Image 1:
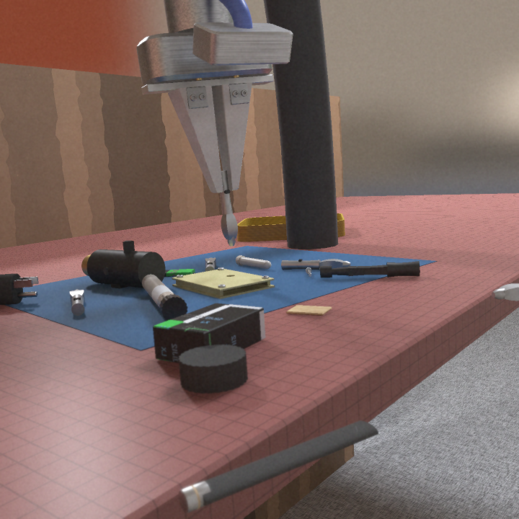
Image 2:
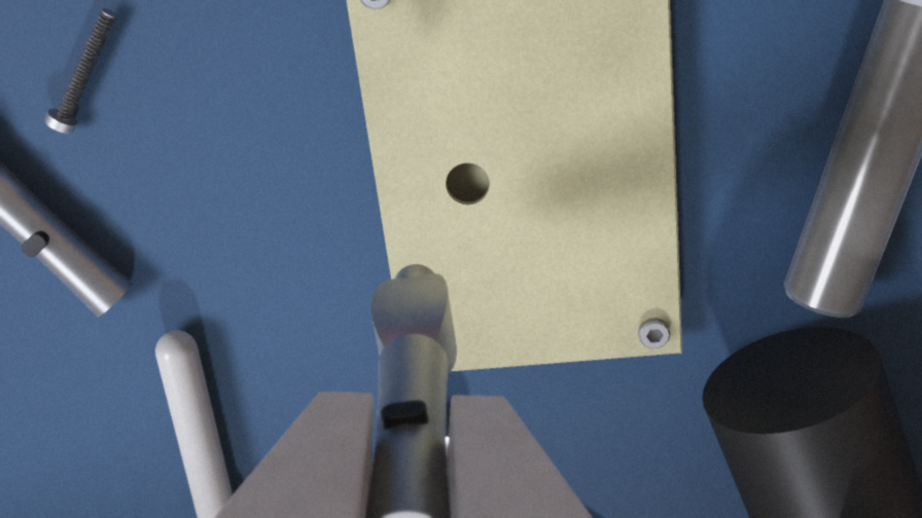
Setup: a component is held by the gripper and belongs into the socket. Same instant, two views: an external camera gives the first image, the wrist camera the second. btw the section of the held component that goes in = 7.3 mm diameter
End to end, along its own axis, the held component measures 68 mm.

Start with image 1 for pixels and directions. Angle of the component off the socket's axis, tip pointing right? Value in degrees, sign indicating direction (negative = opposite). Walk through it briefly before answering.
Tip at (232, 245)
50 mm back along its center line: (224, 191)
If it were straight, that would be at (228, 190)
The difference has a component of 3.9 px left
At about 1.12 px/mm, that's 3.9 / 1.12 = 3.5 mm
Its back end leans asin(3.5 / 50) = 4° that way, so its tip points right
Final answer: 4
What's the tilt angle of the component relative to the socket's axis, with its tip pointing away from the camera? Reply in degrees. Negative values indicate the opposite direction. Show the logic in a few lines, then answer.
If it were straight, the component would be seen about 83° from end-on
It's seen about 81° from end-on
Its back end leans 83 - 81 = 2° closer to the camera, so its tip points farther from the camera
Final answer: 2
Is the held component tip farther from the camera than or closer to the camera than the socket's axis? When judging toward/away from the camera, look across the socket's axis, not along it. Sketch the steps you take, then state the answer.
Image 1: tip at (232, 245), socket at (230, 275)
Image 2: tip at (416, 276), socket at (467, 184)
Let g be the gap along the axis, d the offset away from image 1's camera, and s the offset to the right in image 1
s ≈ 3.4 mm
In image 1 it looks 27.1 mm out along the axis: 0.98 g + 0.18 d = 27.1
In image 2 it looks 16.2 mm out along the axis: 0.33 g + 0.89 d - 0.31 s = 16.2
Solving: g = 25.9 mm, d = 9.8 mm
Final answer: Farther
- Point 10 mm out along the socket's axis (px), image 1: (229, 264)
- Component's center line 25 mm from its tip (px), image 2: (413, 348)
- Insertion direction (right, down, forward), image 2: [0.05, -0.39, 0.92]
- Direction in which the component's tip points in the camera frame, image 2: [-0.03, -0.40, 0.92]
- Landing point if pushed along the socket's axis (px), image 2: (428, 220)
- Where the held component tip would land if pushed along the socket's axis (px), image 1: (234, 273)
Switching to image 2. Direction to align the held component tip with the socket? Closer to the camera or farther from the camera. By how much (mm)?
8.6 mm closer
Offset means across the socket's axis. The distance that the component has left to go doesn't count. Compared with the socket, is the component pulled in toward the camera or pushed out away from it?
Pushed out
